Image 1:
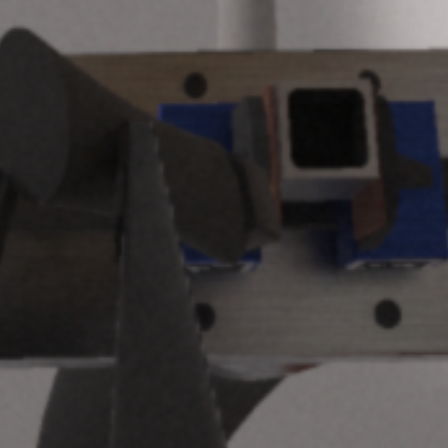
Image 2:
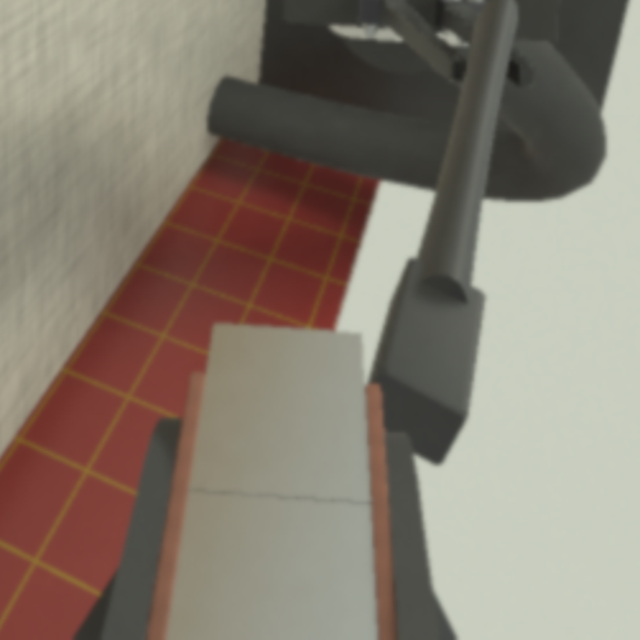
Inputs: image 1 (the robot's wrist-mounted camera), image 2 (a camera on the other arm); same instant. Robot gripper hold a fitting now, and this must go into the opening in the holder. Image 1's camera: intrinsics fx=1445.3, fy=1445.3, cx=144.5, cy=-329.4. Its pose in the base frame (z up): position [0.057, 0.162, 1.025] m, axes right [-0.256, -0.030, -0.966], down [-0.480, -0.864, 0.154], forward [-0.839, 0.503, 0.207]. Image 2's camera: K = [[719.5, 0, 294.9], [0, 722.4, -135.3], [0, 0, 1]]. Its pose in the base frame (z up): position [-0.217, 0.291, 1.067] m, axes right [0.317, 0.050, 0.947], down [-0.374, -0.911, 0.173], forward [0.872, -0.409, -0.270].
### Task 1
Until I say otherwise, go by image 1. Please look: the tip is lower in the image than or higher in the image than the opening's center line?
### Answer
lower
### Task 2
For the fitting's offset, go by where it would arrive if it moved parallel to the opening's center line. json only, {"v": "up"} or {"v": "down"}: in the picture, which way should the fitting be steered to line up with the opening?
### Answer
{"v": "up"}
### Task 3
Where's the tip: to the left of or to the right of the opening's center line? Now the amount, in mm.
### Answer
left, 14 mm
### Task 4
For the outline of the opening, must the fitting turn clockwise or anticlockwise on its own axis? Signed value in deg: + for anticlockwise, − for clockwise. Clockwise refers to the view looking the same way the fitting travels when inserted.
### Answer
-10.9
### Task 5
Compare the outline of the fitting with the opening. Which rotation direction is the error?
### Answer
Counterclockwise
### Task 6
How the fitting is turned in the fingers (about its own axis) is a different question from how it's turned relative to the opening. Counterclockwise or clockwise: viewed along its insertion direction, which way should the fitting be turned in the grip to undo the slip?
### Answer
It should be turned clockwise in the grip.
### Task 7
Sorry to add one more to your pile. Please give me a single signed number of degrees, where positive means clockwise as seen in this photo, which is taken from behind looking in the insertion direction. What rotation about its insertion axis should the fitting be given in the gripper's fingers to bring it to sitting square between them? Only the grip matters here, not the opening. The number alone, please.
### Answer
11.1
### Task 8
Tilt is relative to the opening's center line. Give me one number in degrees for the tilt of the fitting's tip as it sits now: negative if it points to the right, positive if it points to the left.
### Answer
-18.6°
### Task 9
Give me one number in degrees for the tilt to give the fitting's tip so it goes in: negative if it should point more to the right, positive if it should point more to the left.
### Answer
+18.6°
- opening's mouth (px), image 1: (327, 128)
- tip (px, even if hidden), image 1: (241, 212)
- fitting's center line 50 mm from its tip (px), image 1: (139, 165)
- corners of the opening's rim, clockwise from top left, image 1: (286, 88), (363, 87), (370, 168), (291, 169)
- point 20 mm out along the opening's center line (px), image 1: (346, 103)
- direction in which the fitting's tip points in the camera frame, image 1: [0.30, 0.43, 0.85]
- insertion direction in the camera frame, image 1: [-0.02, 0.46, 0.89]
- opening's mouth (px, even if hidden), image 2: (285, 378)
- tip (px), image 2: (410, 420)
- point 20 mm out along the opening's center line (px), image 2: (293, 218)
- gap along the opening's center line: 5 mm
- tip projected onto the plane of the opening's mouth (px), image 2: (415, 467)
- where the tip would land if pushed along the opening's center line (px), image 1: (238, 216)
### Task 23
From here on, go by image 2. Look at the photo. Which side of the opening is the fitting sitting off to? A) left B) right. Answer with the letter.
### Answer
B
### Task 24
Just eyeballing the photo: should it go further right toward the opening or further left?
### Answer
It should go further left.
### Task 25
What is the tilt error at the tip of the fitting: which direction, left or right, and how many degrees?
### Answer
Left, 18.6°
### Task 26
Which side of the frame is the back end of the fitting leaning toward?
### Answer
Right
